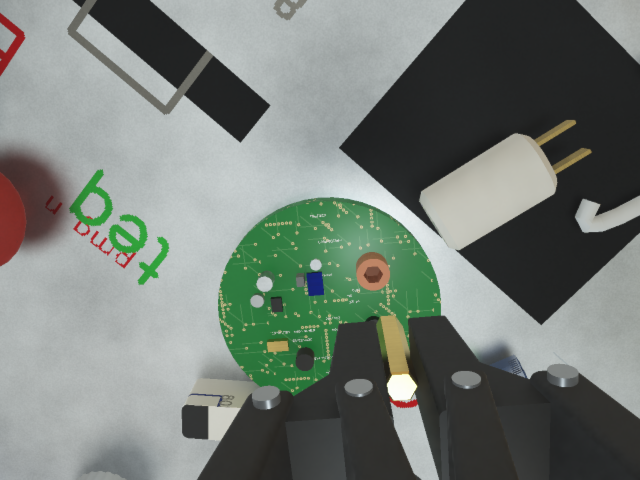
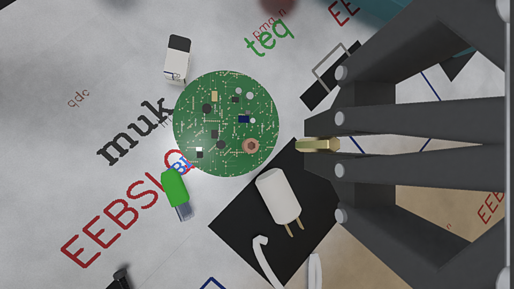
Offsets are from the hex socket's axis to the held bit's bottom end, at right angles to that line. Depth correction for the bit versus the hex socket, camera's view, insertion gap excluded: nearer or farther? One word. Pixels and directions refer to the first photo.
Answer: farther
